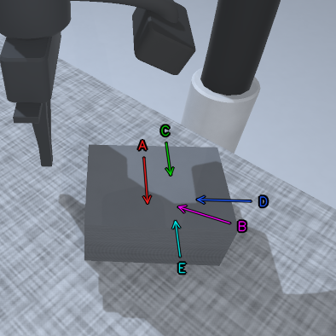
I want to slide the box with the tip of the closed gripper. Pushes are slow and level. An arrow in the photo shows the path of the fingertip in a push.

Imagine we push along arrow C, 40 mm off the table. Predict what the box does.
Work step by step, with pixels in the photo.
The push goes from [166, 142] to [170, 174].
In the photo, it goes mostly down.
The center of mass is at [151, 203]. Projected to the push's height, it's at [153, 196].
The push's line passes right of the center of mass.
Pushing down, right of the center of mass, turns it clockwise.
Answer: It slides, and turns clockwise by about 10° (seen from above).
